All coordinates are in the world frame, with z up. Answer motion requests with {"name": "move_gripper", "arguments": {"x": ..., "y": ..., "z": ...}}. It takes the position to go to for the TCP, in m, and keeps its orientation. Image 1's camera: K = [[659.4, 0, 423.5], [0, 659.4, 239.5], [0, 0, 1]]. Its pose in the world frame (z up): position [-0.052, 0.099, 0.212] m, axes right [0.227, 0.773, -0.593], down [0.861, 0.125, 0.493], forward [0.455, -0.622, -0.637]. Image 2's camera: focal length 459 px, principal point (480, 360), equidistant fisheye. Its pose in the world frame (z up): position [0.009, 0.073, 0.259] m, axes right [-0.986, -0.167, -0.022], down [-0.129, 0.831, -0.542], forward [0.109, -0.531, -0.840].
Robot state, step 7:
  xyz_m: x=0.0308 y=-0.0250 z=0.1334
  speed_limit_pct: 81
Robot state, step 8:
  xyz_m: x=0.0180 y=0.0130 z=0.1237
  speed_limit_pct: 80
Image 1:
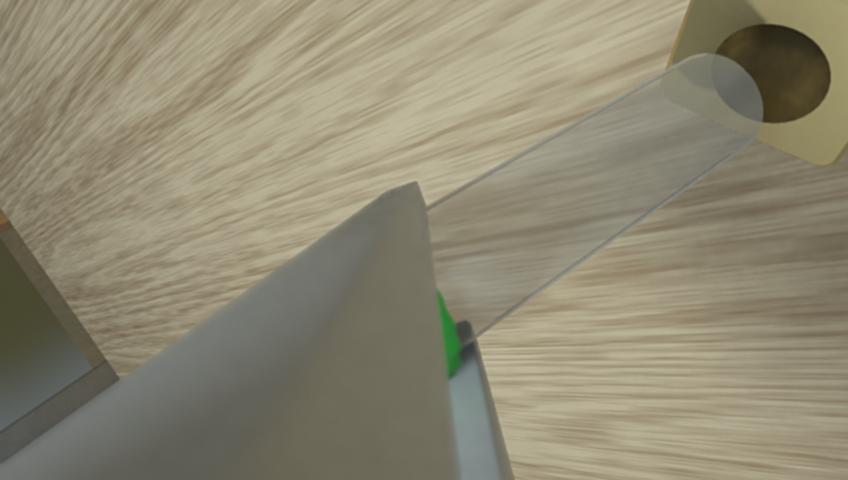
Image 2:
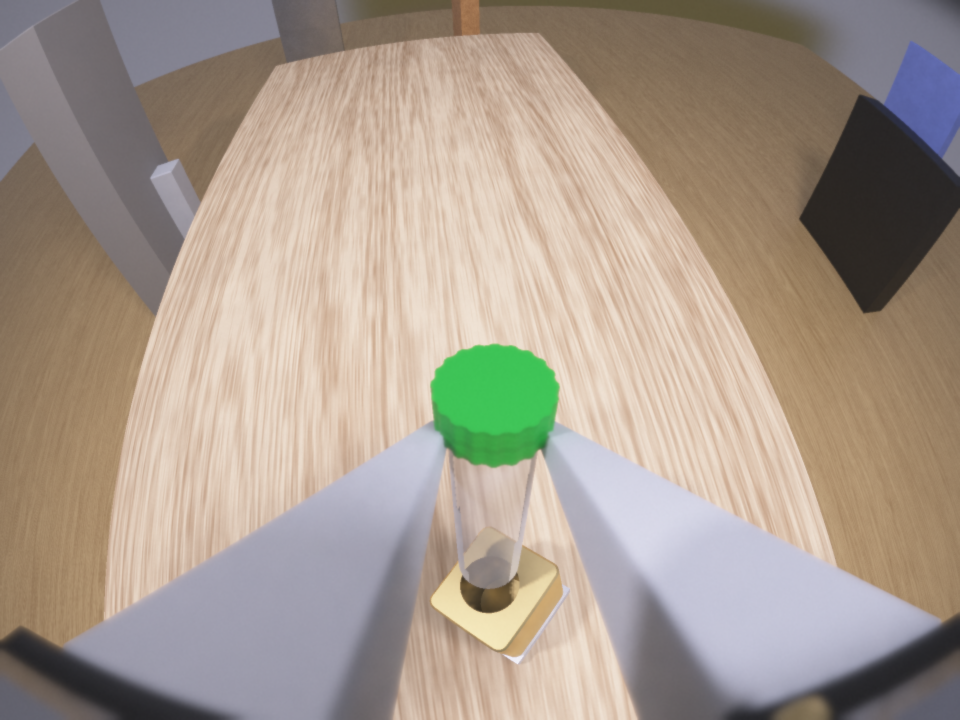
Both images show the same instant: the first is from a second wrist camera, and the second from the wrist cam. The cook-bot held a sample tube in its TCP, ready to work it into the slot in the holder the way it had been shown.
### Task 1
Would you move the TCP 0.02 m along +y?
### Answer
{"name": "move_gripper", "arguments": {"x": 0.0180, "y": 0.0330, "z": 0.1237}}
